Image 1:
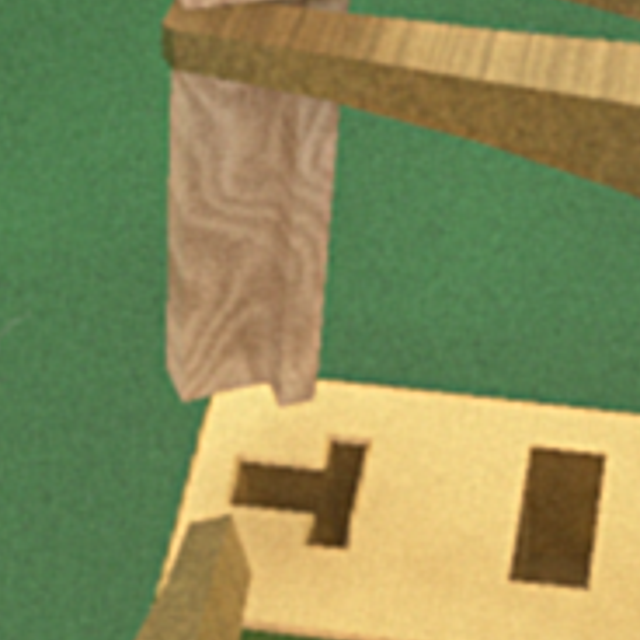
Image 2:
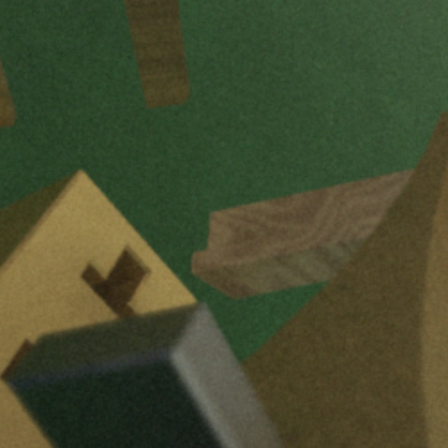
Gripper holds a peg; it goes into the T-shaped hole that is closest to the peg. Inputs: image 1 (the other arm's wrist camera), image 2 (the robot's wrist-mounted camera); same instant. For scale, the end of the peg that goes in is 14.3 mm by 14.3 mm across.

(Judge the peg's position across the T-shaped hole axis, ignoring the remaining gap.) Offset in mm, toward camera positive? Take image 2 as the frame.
-8.4 mm

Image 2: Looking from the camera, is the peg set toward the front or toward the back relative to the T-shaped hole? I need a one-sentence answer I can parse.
It is set toward the back.

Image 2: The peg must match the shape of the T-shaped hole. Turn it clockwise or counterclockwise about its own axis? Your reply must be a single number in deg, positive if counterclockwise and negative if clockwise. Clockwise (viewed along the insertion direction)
-31

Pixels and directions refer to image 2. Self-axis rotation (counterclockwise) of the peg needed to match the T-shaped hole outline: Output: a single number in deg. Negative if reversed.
-31

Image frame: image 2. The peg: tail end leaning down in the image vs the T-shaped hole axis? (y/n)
Yes

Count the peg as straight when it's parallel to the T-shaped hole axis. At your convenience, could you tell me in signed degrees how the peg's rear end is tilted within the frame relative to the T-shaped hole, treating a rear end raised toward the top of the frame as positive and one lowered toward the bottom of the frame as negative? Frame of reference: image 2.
-13°
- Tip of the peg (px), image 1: (234, 374)
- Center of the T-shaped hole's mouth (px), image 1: (295, 485)
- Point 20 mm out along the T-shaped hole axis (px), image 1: (277, 382)
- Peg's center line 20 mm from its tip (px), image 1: (240, 234)
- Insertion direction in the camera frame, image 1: [-0.01, 0.54, 0.84]
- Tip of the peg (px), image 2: (214, 252)
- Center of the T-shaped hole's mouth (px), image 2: (125, 281)
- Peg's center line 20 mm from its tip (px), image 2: (312, 231)
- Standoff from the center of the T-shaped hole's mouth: 13.2 mm
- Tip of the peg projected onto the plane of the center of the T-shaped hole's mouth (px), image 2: (155, 281)
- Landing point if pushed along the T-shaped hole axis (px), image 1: (248, 442)
